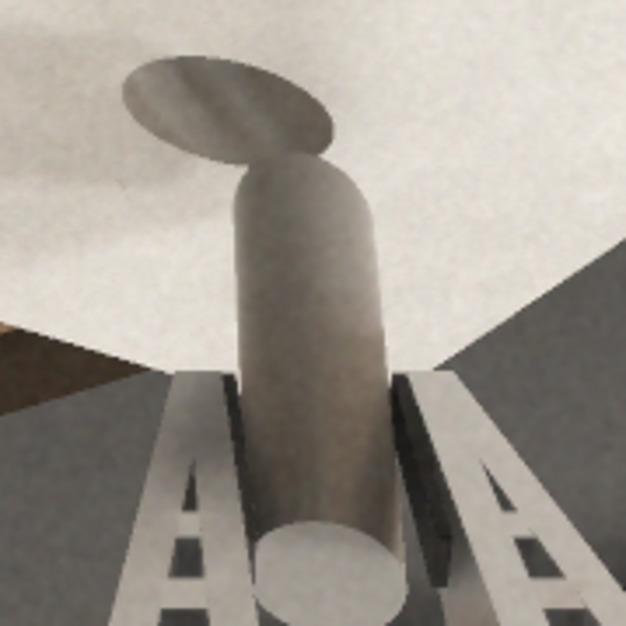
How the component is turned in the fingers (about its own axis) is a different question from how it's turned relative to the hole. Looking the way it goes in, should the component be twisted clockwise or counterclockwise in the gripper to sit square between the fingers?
It should be twisted clockwise in the gripper.
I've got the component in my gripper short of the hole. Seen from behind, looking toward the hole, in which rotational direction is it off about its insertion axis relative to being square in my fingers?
Counter-clockwise
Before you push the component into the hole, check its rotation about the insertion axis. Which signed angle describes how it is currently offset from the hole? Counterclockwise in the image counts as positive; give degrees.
-39°
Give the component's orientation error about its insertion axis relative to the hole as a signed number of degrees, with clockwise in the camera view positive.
39°
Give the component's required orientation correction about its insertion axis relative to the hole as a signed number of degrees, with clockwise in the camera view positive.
-39°
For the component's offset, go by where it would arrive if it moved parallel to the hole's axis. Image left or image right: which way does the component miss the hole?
Image right
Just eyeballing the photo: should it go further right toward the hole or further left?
It should go further left.
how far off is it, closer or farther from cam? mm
farther, 3.7 mm
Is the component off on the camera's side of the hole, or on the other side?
the other side
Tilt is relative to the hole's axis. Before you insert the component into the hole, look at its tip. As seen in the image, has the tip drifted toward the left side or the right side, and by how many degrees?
The right side, 5 degrees
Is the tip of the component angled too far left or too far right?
Too far right
